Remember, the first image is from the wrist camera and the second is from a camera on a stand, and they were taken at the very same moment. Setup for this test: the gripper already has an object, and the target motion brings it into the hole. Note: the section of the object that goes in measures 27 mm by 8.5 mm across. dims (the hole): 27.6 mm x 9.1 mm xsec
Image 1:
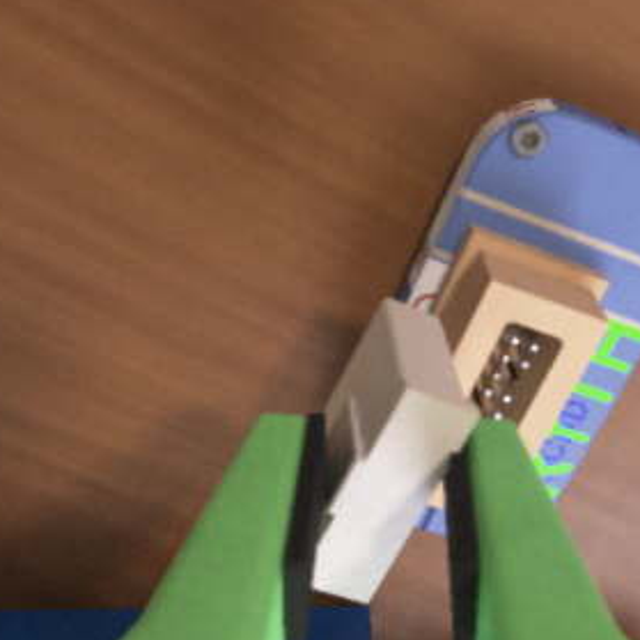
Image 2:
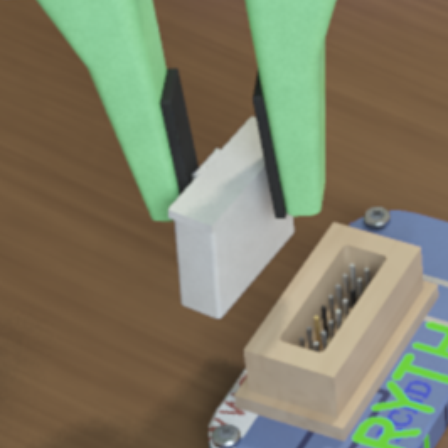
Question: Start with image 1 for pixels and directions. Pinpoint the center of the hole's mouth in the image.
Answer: [494, 410]

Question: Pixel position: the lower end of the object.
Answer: [368, 388]

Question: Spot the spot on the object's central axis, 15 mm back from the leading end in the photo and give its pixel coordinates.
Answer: [379, 453]

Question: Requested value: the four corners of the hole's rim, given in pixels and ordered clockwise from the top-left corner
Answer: [507, 319], [566, 340], [482, 493], [426, 476]

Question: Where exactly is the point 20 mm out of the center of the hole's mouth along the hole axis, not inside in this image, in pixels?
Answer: [519, 500]

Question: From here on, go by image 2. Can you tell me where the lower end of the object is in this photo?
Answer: [238, 267]

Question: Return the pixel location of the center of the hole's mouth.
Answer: [333, 297]

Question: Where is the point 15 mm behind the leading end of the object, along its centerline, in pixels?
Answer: [234, 208]

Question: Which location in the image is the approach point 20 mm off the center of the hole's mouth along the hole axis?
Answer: [325, 217]

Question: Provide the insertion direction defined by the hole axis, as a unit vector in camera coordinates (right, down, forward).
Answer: [0.00, 0.70, 0.72]

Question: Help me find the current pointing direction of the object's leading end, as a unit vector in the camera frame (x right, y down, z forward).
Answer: [-0.04, 0.70, 0.72]

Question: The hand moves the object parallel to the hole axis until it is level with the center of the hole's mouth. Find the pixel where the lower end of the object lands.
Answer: [239, 276]

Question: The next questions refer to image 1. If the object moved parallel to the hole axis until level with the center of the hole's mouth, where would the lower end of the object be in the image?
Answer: [368, 379]

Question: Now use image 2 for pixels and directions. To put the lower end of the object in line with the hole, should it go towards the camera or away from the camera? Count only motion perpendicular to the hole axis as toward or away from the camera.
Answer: Towards

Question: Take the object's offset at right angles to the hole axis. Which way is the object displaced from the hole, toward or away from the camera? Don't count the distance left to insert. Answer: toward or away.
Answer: away

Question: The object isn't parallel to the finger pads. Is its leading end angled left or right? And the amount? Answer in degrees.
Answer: 7° left

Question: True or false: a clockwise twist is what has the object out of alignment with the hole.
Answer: True

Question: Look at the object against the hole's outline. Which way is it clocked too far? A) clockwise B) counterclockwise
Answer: A

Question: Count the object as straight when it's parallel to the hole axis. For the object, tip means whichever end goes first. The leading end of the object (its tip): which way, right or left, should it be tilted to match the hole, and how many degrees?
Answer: Right, 3°

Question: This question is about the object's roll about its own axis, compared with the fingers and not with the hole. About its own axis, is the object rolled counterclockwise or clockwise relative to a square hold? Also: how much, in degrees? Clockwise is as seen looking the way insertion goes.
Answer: 25° clockwise

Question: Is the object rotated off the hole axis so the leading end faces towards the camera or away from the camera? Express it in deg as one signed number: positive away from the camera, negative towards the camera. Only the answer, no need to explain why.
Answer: 0

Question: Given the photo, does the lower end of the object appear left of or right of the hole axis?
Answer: Left
